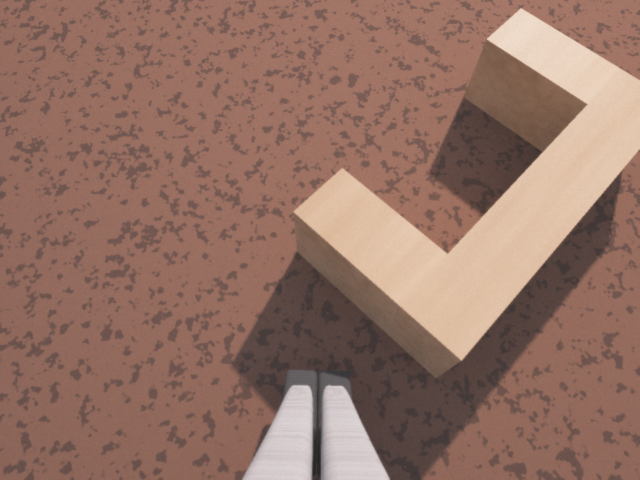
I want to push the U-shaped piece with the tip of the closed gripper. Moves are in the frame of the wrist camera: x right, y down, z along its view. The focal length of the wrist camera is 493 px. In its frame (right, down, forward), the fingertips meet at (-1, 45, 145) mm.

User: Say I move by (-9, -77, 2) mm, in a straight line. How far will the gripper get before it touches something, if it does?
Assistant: About 34 mm

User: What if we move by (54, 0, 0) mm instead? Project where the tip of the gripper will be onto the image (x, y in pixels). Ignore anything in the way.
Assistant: (499, 391)
